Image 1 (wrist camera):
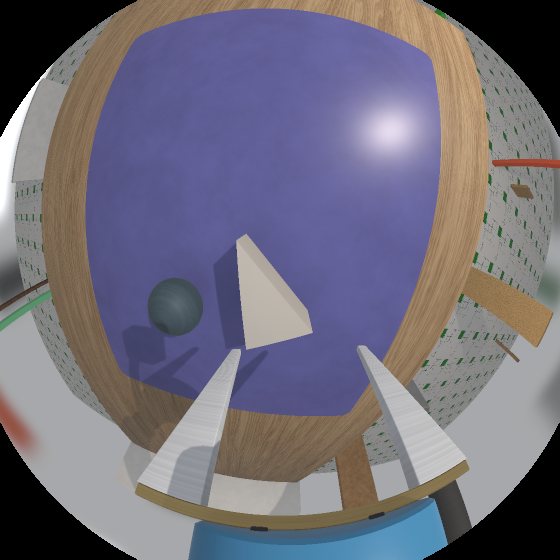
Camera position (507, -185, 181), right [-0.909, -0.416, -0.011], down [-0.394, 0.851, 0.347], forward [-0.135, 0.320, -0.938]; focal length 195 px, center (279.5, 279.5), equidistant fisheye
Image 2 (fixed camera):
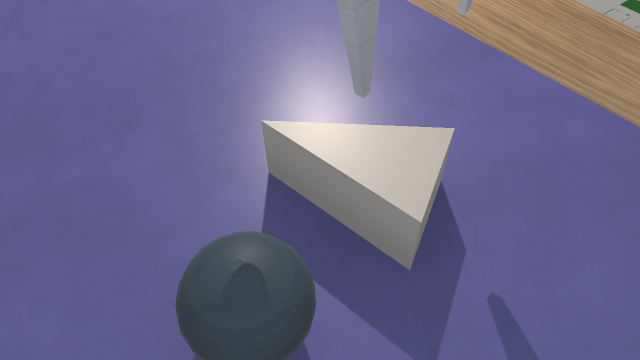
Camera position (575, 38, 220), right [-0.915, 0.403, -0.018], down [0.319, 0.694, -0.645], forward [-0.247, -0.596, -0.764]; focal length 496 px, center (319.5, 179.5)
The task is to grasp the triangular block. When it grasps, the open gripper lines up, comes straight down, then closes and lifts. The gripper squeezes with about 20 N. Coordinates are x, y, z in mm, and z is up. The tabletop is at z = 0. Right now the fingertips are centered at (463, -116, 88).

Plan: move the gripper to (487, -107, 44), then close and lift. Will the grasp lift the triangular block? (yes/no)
no

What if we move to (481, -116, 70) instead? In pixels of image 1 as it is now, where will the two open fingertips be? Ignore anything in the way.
(221, 324) and (327, 323)

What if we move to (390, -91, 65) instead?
(315, 377) and (389, 368)

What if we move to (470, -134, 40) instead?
(251, 291) and (342, 290)

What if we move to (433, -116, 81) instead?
(283, 357) and (382, 350)
